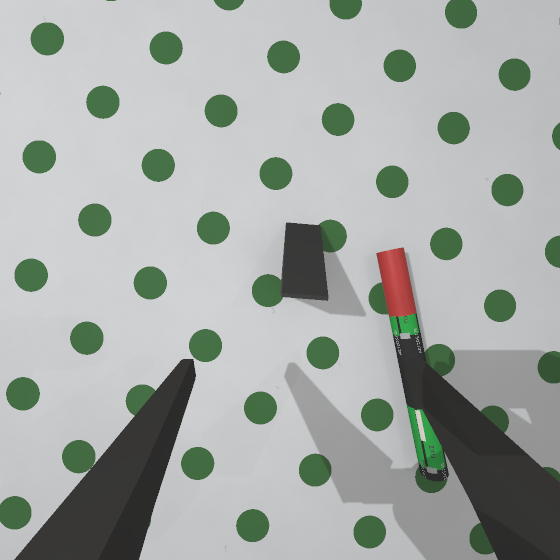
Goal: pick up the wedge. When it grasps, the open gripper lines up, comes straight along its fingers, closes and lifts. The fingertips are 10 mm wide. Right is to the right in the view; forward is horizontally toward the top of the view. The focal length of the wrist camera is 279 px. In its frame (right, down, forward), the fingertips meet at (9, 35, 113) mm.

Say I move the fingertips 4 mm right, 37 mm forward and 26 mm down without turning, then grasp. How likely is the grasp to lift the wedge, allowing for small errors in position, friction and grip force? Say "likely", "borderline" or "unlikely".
likely

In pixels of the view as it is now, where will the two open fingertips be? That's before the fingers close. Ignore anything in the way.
(217, 277) and (388, 276)

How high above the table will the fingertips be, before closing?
40 mm

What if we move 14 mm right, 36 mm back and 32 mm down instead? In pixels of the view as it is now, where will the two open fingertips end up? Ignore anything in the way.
(239, 417) and (405, 416)

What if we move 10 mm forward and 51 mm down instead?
(220, 323) and (366, 322)
